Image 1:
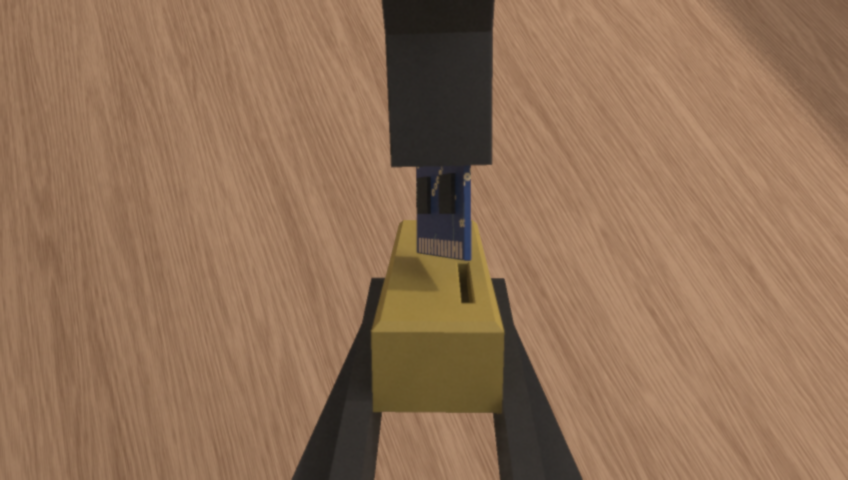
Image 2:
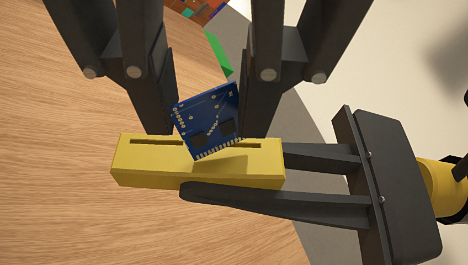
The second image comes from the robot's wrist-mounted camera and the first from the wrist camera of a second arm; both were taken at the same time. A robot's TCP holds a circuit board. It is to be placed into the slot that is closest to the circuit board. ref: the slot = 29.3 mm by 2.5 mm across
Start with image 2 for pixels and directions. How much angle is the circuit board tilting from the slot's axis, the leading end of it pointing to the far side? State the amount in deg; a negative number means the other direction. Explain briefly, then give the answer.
Leading end at [220, 148]
30 mm back along its center line: [205, 107]
If it were straight, that would be at [221, 106]
The difference has a component of 1.0 px to the near side
At about 1.85 px/mm, that's 1.0 / 1.85 = 0.5 mm
Its rear end leans asin(0.5 / 30) = 1° that way, so its leading end points to the far side
Final answer: 1
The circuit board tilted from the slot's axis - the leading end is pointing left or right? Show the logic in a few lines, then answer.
Leading end at [220, 148]
30 mm back along its center line: [205, 107]
If it were straight, that would be at [221, 106]
The difference has a component of 15.7 px left
At about 2.51 px/mm, that's 15.7 / 2.51 = 6.3 mm
Its rear end leans asin(6.3 / 30) = 12° that way, so its leading end points right
Final answer: right
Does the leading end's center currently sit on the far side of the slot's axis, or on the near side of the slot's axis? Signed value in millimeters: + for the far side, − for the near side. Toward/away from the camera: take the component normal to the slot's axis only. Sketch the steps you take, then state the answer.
Image 2: leading end at [220, 148], slot at [232, 144]
Image 1: leading end at [441, 256], slot at [464, 280]
Let g be the gap along the axis, d the offset away from image 2's camera, and s the offset to the right in image 2
s ≈ -5.7 mm
In image 2 it looks -2.4 mm out along the axis: 0.57 g + 0.82 d + 0.03 s = -2.4
In image 1 it looks 5.4 mm out along the axis: 0.95 g + 0.01 d - 0.31 s = 5.4
Solving: g = 3.9 mm, d = -5.4 mm
Final answer: -5.4
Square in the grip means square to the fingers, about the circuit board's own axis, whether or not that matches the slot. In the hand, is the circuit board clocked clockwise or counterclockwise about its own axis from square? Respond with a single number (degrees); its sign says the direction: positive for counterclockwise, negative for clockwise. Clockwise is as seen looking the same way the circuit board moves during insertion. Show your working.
Across its leading end, its midline runs from [194, 160] to [247, 136]
Square in the fingers, that would run from [193, 150] to [249, 146]
So it's rolled about 23° counterclockwise
Final answer: 23
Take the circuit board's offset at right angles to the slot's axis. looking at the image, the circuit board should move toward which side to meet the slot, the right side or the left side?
the right side
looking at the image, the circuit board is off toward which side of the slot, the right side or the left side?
the left side
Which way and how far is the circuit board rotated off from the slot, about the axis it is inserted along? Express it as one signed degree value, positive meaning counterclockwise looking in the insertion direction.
+23°
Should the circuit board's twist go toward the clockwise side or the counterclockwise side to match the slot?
clockwise
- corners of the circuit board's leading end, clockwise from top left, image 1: [416, 253], [422, 253], [471, 260], [464, 261]
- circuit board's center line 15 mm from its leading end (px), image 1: [441, 192]
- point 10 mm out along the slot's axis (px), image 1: [465, 237]
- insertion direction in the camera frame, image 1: [0.00, 0.97, 0.25]
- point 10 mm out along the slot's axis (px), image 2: [233, 133]
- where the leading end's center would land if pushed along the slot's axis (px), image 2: [220, 152]
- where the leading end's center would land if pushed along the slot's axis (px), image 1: [441, 272]
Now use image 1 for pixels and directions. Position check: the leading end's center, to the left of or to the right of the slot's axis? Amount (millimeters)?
5.3 mm left
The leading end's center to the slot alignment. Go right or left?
right
